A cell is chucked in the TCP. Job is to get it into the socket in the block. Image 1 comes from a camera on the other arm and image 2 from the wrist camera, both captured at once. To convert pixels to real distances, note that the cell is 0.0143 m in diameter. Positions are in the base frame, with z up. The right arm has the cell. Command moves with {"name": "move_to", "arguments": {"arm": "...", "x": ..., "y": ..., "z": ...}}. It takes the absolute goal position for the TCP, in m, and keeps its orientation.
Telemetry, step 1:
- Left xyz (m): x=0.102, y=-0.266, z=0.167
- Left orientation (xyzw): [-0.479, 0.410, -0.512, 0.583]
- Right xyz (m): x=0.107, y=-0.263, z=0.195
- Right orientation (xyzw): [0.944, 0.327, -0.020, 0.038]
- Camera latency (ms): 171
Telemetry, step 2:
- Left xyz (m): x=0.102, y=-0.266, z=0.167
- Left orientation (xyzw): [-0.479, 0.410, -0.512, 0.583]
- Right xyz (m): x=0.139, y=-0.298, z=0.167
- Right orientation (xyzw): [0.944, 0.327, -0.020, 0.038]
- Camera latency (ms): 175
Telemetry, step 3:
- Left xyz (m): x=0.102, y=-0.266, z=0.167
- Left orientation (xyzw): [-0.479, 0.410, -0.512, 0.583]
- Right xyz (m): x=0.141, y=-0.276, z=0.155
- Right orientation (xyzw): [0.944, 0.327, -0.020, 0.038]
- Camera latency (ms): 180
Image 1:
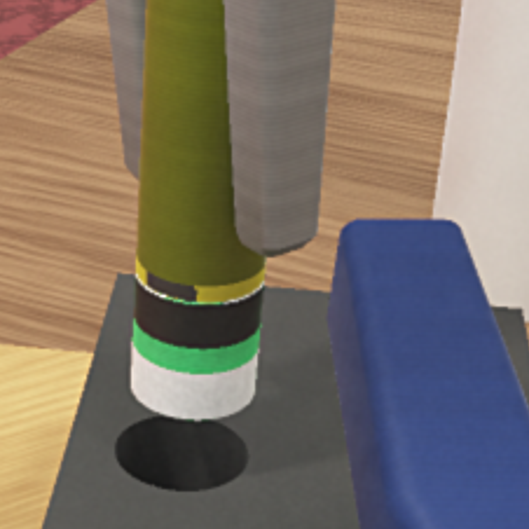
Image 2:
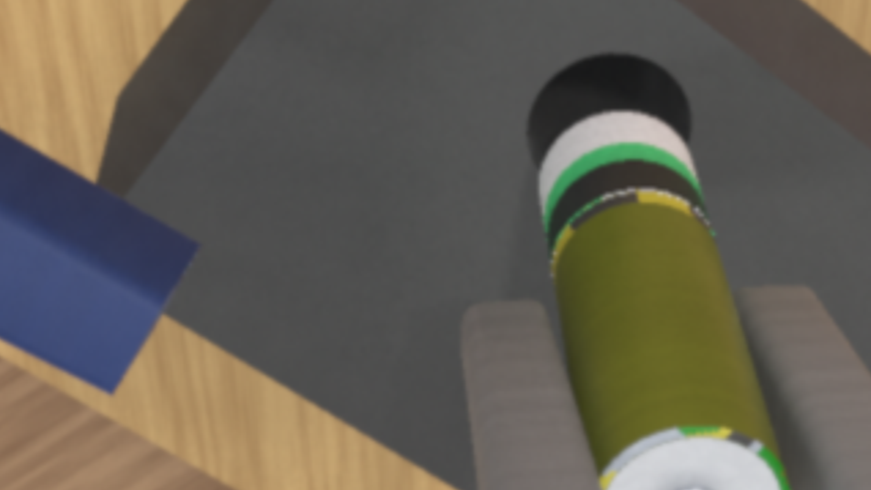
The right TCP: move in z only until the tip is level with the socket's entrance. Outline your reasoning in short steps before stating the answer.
Now at x=0.141, y=-0.276, z=0.155
Move by x=0.000, y=0.000, z=-0.009
x: 0.141 + 0.000 = 0.141
y: -0.276 + 0.000 = -0.276
z: 0.155 - 0.009 = 0.146
Final answer: {"name": "move_to", "arguments": {"arm": "right", "x": 0.141, "y": -0.276, "z": 0.146}}
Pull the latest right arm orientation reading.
[0.944, 0.327, -0.020, 0.038]
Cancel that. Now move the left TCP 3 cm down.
{"name": "move_to", "arguments": {"arm": "left", "x": 0.102, "y": -0.266, "z": 0.137}}
